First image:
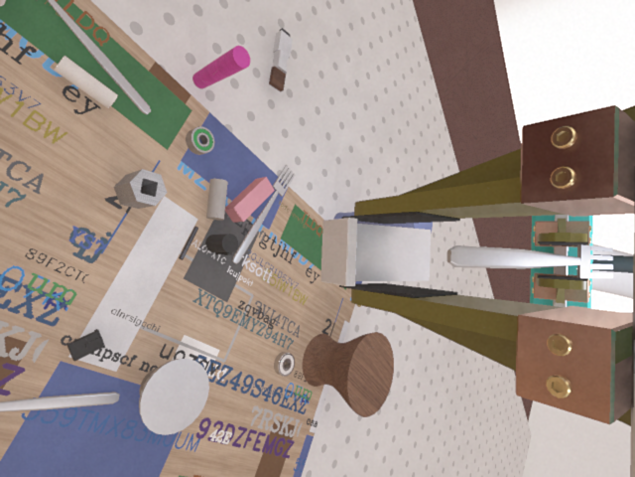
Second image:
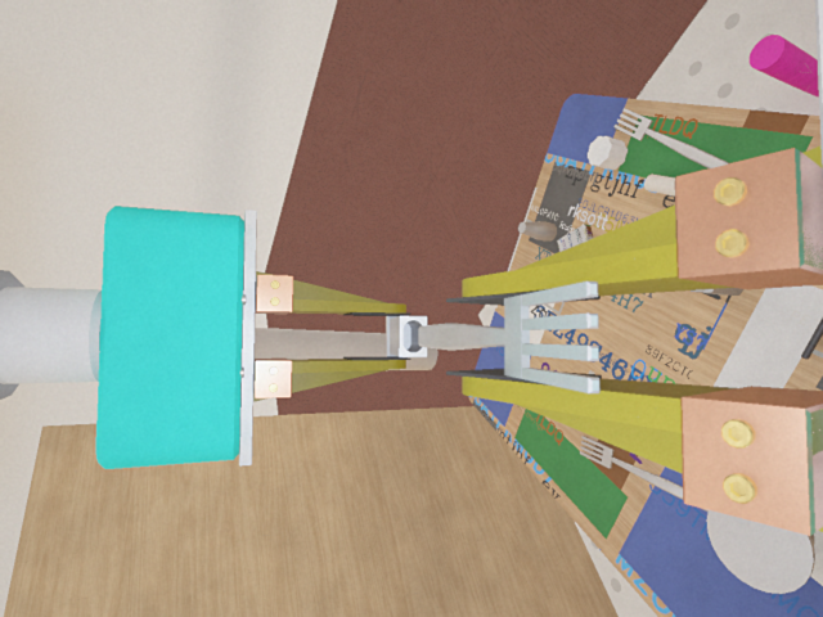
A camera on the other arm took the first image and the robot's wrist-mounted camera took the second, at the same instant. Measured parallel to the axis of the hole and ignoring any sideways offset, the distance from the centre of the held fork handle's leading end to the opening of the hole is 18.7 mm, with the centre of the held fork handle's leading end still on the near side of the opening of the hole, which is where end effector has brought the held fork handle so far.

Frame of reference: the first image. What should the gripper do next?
It's lined up and straight, so guide it straight in.
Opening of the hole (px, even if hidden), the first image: (417, 254)
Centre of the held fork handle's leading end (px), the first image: (449, 256)
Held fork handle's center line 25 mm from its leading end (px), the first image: (486, 257)
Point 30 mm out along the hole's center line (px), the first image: (466, 256)
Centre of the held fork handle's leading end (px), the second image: (420, 336)
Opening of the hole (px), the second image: (413, 336)
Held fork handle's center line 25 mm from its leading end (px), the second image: (433, 336)
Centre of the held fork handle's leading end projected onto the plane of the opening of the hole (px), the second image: (413, 336)
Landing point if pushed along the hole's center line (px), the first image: (417, 254)
